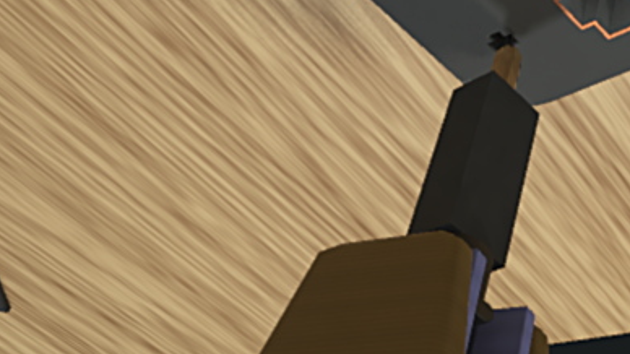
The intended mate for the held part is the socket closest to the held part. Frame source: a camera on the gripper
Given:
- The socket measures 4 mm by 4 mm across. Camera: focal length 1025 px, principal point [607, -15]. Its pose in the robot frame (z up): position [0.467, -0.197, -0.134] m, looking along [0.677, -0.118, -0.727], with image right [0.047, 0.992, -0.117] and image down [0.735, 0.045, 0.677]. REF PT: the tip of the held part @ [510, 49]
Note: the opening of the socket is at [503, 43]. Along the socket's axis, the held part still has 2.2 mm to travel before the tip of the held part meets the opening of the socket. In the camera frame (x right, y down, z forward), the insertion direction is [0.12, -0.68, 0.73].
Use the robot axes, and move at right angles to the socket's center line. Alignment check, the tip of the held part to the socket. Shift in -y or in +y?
-y
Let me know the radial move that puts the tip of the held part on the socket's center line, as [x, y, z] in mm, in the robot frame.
[1.1, -1.6, 0.0]
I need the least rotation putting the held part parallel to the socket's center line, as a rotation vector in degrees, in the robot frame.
[0, 3, 0]
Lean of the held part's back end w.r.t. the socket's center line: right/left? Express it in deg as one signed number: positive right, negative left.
-1
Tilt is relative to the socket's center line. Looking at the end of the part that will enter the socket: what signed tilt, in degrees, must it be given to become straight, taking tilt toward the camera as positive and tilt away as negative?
3°
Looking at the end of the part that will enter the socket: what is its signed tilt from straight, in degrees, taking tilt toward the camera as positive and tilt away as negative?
-3°
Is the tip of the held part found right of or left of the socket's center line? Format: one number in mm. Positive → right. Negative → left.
1.3
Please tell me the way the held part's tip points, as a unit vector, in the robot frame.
[0.05, 0.00, -1.00]
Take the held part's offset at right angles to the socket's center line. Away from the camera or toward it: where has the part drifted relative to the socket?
Toward it
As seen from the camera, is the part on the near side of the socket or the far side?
near
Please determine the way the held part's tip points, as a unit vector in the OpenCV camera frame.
[0.12, -0.64, 0.76]
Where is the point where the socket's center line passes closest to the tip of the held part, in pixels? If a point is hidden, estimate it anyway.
[500, 54]
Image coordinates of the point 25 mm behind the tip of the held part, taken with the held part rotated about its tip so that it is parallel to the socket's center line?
[472, 199]
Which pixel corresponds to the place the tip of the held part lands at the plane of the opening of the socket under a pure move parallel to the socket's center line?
[513, 38]
